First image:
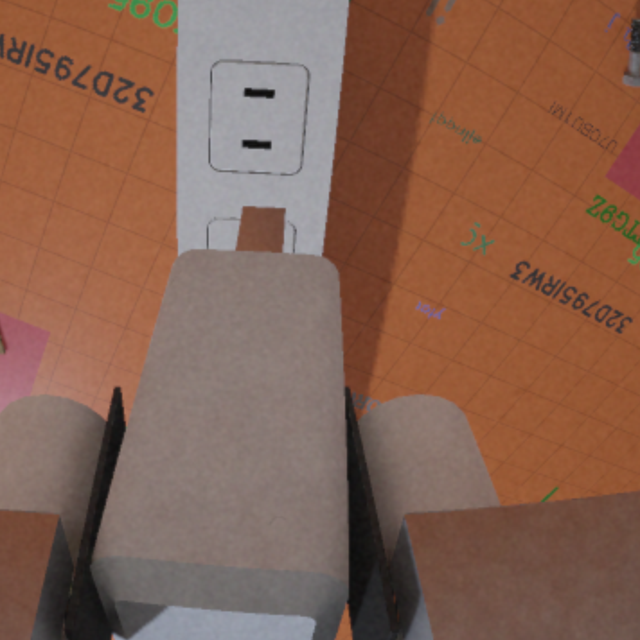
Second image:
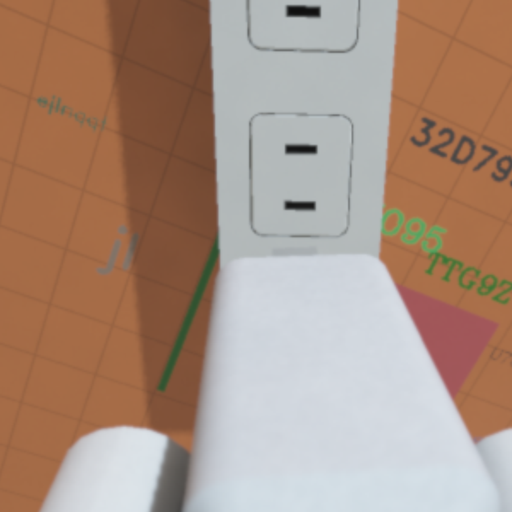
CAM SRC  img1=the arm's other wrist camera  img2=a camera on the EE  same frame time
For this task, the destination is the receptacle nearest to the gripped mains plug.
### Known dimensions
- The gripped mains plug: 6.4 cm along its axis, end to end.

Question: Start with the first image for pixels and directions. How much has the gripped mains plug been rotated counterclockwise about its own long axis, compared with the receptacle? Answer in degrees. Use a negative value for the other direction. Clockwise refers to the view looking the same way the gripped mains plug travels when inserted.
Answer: 2

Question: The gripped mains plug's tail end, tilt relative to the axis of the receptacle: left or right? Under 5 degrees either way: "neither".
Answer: neither

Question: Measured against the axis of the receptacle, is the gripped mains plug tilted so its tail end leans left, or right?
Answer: left

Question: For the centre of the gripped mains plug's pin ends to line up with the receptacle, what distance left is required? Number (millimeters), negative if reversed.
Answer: 1.5

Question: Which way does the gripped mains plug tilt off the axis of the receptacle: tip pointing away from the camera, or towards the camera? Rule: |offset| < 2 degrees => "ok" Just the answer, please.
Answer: towards

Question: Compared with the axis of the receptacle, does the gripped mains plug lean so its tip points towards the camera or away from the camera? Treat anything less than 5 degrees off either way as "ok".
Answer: ok
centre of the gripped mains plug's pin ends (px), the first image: [263, 246]
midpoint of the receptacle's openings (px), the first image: [257, 119]
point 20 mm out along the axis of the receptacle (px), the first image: [256, 150]
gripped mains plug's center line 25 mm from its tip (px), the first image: [251, 357]
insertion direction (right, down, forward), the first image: [0.05, -0.56, 0.83]
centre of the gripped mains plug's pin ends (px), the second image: [295, 292]
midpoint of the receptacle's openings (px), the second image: [300, 178]
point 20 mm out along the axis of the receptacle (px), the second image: [301, 207]
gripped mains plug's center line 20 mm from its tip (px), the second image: [303, 354]
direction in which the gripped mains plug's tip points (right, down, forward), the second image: [-0.09, -0.41, 0.91]
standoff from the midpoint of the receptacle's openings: 59.2 mm
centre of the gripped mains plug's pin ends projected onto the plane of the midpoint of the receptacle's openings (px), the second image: [293, 178]
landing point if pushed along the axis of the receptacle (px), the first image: [264, 119]
